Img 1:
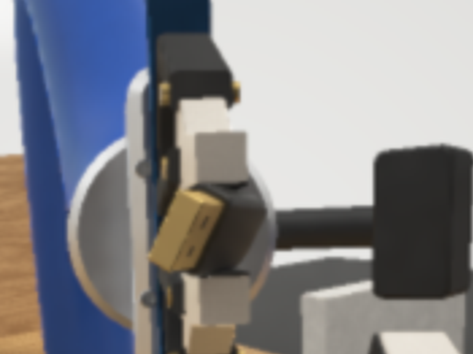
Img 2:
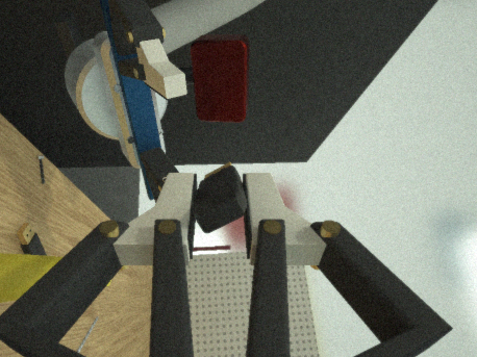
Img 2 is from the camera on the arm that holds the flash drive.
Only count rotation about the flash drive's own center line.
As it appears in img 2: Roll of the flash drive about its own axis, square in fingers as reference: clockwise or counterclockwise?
Counterclockwise

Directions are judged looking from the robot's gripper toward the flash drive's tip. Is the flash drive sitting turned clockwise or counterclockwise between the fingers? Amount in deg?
29° counterclockwise

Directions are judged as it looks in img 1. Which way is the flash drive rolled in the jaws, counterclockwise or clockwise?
Clockwise

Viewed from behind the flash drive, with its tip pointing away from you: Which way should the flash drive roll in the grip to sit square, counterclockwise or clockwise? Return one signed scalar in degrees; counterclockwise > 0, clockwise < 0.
-29
